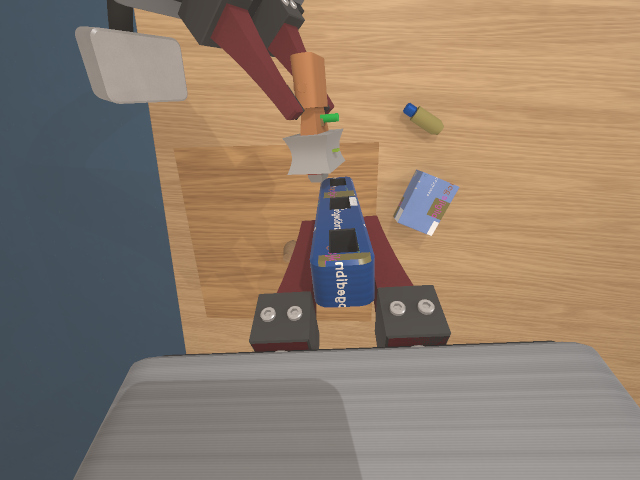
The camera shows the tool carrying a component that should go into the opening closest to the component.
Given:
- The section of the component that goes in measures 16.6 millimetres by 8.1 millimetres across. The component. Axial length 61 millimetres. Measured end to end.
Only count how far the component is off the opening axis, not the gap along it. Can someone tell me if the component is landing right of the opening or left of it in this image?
It's landing left of it.
